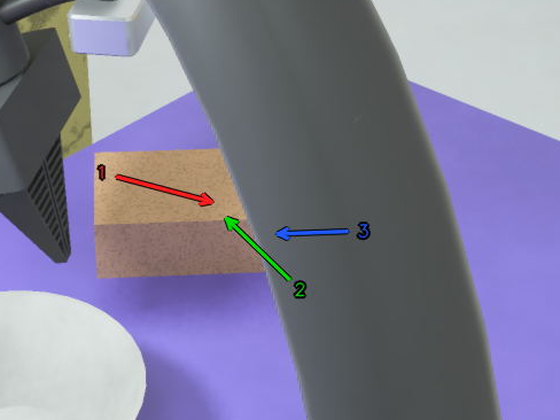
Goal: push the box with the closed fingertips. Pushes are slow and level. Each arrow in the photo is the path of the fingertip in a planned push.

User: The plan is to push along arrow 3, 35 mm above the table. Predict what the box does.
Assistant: It slides, and turns clockwise by about 10° (seen from above).
